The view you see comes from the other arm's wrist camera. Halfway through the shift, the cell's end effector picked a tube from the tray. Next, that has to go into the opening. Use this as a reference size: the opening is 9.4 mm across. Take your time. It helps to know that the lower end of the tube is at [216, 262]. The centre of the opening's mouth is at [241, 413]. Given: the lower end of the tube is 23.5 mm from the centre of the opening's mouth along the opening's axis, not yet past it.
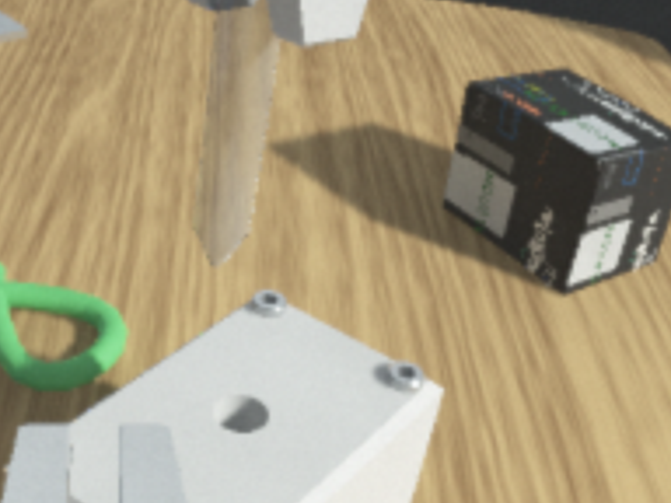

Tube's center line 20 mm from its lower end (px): [230, 159]
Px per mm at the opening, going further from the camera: 4.1
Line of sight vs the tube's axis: 48°
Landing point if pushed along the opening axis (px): [207, 378]
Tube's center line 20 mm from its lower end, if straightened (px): [223, 147]
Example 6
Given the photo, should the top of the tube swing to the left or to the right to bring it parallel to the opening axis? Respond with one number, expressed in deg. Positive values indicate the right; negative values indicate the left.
-4
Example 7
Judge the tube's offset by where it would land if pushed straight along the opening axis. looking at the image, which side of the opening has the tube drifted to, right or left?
left
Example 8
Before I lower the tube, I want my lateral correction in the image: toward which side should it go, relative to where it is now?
The right.
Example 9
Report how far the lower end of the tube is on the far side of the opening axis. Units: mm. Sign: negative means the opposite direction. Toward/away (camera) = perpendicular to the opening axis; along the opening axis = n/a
8.0
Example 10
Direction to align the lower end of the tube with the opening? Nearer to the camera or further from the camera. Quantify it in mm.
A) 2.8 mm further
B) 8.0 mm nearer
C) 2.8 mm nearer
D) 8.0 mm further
B
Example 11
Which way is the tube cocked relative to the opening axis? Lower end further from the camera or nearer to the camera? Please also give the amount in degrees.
9° further
